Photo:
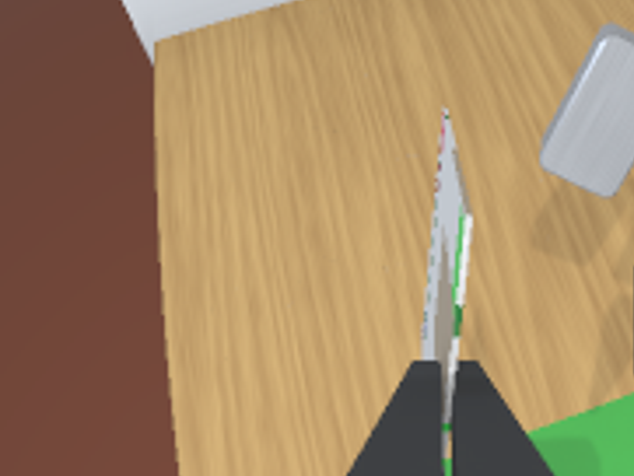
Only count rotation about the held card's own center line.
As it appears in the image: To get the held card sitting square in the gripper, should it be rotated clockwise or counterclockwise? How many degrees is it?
counterclockwise, 5°
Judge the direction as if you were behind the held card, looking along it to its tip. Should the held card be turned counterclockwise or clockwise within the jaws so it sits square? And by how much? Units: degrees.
counterclockwise, 5°
